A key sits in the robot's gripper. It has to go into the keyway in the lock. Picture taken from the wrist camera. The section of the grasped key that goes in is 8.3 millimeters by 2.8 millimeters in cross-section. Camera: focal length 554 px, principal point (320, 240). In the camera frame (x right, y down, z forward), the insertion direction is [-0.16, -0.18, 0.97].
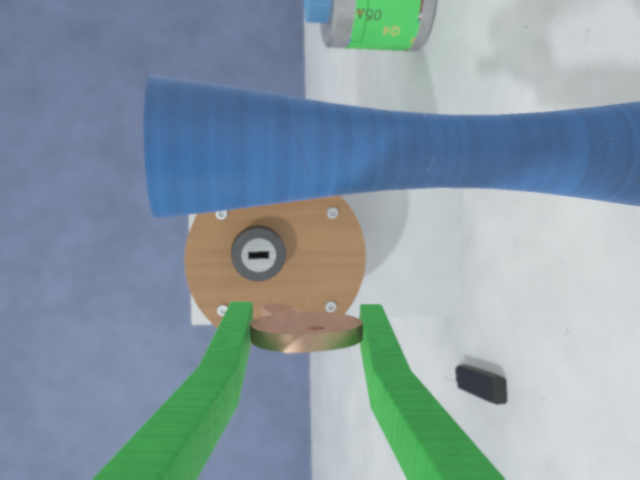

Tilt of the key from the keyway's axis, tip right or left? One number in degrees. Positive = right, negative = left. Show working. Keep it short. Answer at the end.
Tip at (274, 308)
30 mm back along its center line: (304, 329)
If it were straight, that would be at (284, 348)
The difference has a component of 20.6 px right
At about 4.38 px/mm, that's 20.6 / 4.38 = 4.7 mm
Its back end leans asin(4.7 / 30) = 9° that way, so its tip points left
Answer: -9
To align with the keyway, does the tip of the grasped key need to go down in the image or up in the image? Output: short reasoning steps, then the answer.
Tip at (274, 308), keyway at (258, 255)
Gap along the axis ≈ 80.0 mm
Pushed straight in, it lands at (258, 251)
Its miss has a component of 4.1 px up in the image
Scale that way ≈ 2.33 px/mm
Offset = 4.1 / 2.33 = 1.8 mm
Answer: Down
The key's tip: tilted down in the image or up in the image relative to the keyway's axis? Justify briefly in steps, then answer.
Tip at (274, 308)
30 mm back along its center line: (304, 329)
If it were straight, that would be at (284, 348)
The difference has a component of 16.9 px up in the image
At about 4.18 px/mm, that's 16.9 / 4.18 = 4.0 mm
Its back end leans asin(4.0 / 30) = 8° that way, so its tip points down in the image
Answer: Down
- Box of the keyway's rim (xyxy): [247, 251, 269, 259]
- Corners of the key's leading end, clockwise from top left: (269, 303), (278, 303), (278, 313), (269, 313)
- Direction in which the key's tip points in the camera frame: [-0.31, -0.04, 0.95]
